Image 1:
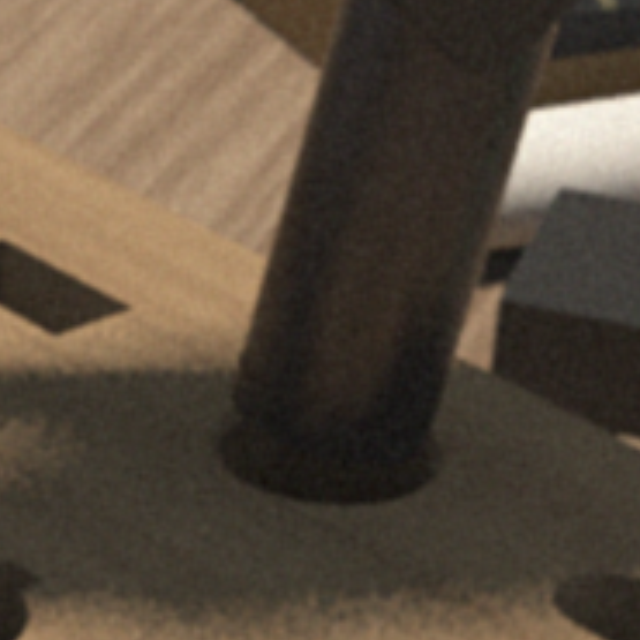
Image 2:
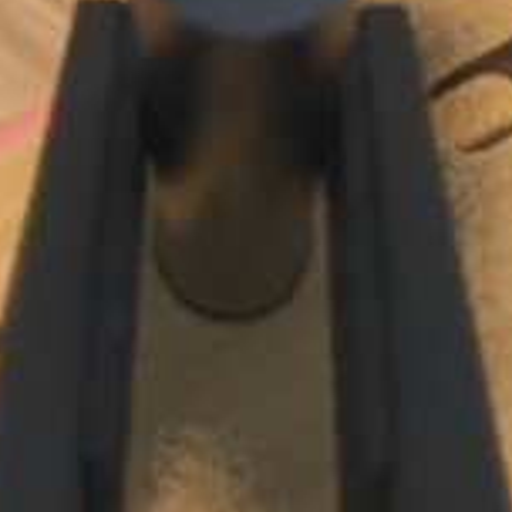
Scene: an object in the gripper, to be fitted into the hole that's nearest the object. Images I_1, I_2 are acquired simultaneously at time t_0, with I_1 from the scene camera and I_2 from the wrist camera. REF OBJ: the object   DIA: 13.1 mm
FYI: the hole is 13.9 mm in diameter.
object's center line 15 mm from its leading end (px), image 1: (392, 204)
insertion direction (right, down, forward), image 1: [-0.06, 0.88, 0.48]

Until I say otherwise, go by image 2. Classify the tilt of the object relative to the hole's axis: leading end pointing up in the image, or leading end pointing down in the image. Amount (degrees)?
10 degrees down
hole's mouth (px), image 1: (326, 448)
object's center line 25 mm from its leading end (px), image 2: (235, 166)
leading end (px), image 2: (231, 239)
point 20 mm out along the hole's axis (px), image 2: (233, 228)
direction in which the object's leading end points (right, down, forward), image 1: [-0.23, 0.87, 0.43]

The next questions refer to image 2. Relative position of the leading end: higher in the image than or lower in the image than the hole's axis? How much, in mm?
0.0 mm
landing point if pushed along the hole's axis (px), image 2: (231, 240)

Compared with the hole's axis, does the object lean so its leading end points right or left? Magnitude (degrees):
0 degrees
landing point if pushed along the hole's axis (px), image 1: (326, 448)
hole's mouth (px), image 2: (231, 240)
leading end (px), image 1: (329, 415)
